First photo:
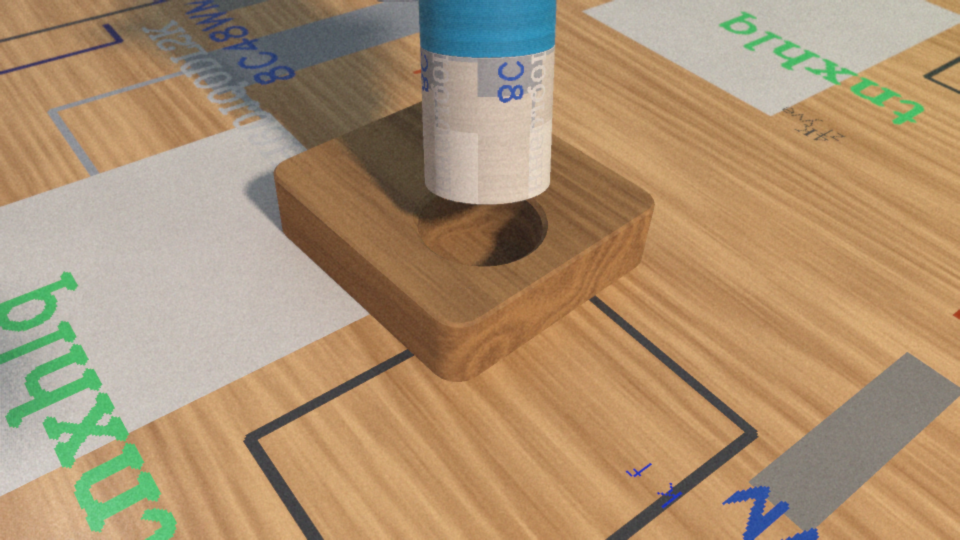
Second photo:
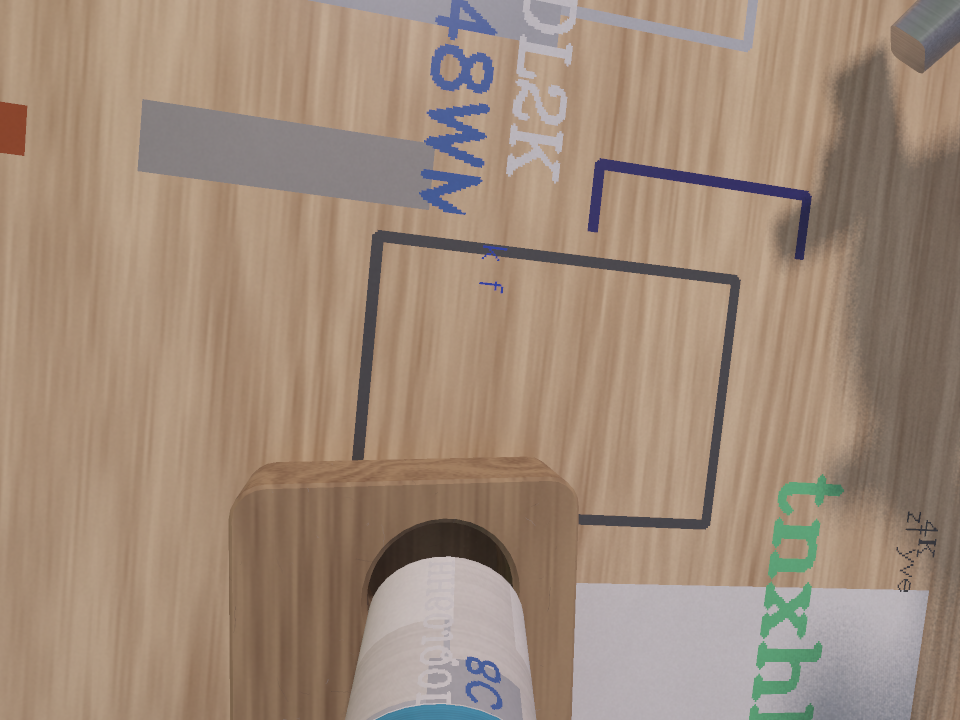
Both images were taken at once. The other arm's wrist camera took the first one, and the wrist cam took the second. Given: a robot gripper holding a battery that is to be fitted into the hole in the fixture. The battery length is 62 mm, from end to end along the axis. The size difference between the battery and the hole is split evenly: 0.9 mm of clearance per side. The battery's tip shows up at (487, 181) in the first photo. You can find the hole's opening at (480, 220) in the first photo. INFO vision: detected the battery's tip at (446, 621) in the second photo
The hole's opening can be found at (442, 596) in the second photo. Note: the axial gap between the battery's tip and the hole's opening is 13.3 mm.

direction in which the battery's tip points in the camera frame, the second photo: [-0.01, -0.31, 0.95]
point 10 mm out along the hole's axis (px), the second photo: (448, 617)
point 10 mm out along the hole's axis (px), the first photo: (482, 191)
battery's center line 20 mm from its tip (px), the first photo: (487, 107)

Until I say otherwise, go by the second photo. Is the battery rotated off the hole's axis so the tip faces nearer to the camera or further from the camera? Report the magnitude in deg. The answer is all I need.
nearer, 11 deg

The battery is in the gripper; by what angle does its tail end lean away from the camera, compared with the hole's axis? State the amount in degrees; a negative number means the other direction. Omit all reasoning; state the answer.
11
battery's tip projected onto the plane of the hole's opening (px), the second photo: (438, 593)
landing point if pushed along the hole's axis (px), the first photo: (484, 220)

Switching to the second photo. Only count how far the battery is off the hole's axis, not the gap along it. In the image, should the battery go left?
No

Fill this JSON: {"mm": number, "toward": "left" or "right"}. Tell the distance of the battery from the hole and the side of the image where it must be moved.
{"mm": 0.6, "toward": "right"}

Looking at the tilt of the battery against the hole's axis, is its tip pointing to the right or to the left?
right

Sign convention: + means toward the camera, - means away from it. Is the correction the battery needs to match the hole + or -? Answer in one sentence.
The correction is -.
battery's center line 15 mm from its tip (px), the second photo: (443, 678)
